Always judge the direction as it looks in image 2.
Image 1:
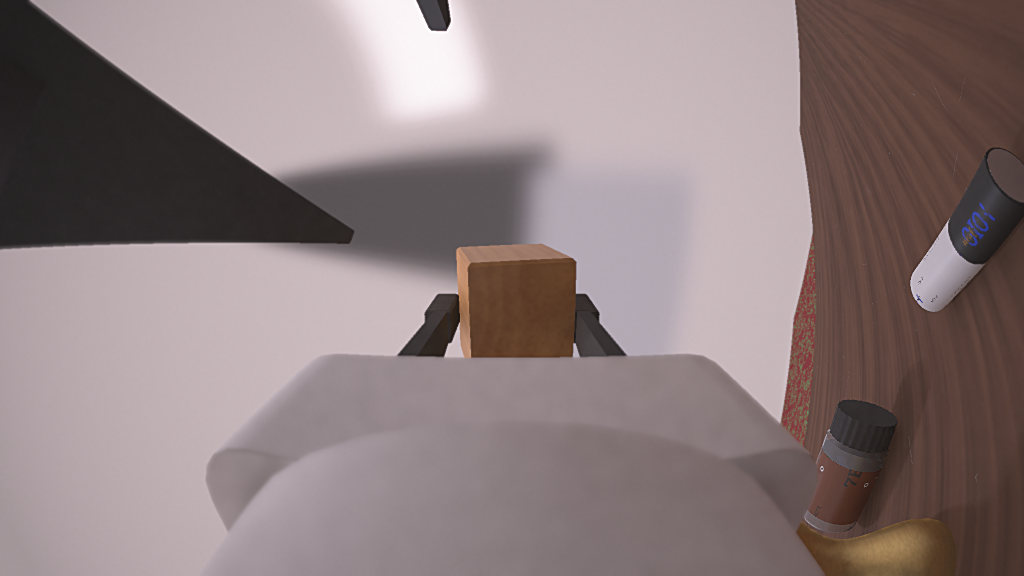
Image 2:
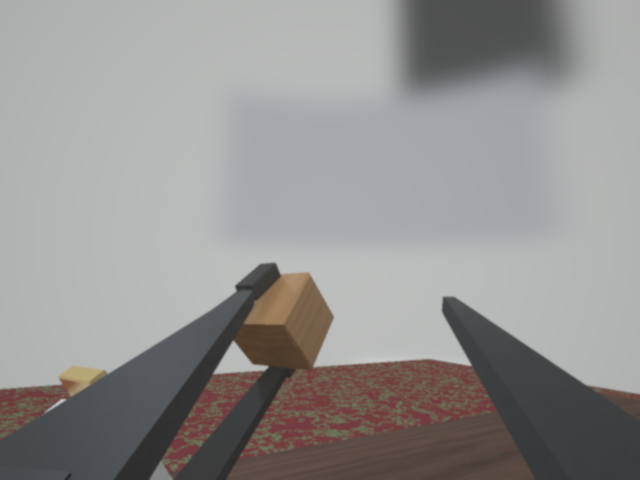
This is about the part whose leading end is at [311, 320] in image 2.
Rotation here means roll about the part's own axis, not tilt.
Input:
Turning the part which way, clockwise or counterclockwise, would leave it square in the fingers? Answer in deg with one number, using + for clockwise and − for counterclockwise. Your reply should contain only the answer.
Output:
13.2
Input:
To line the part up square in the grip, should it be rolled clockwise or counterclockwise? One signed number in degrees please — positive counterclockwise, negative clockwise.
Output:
-13.2
